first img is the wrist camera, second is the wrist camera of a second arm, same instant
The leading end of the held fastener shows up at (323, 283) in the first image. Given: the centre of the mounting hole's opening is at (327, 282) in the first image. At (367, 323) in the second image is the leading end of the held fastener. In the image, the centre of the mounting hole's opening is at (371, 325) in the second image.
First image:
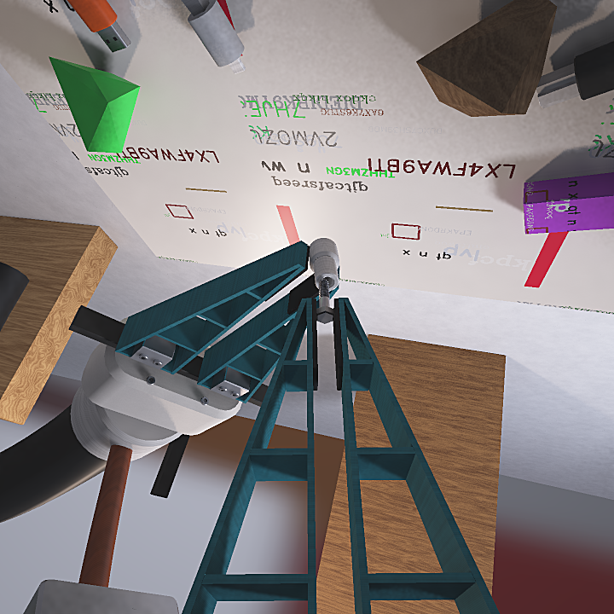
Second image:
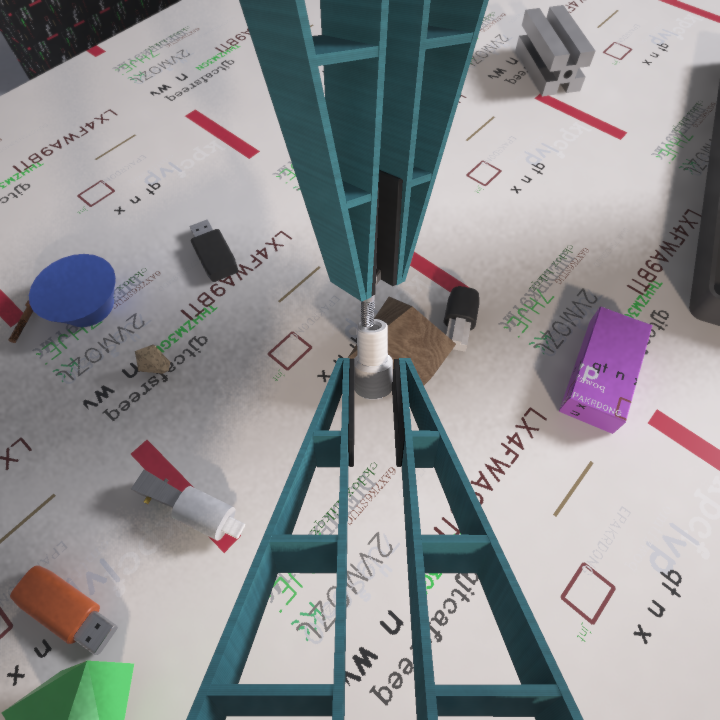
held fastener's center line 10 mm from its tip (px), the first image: (324, 302)
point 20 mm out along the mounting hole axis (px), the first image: (331, 316)
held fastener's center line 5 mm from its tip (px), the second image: (367, 309)
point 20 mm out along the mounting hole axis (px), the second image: (370, 262)
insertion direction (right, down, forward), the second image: [0.04, 0.84, 0.54]
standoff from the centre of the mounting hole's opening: 1 mm
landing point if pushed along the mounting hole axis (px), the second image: (367, 326)
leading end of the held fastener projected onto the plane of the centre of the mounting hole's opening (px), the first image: (323, 281)
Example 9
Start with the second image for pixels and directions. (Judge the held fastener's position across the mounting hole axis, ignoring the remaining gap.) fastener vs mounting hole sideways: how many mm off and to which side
1 mm, left
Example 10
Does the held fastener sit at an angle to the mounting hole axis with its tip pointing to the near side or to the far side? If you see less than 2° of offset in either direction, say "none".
far side
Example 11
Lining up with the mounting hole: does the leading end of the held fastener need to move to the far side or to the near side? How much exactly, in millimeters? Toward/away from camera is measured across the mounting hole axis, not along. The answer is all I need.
1 mm to the far side
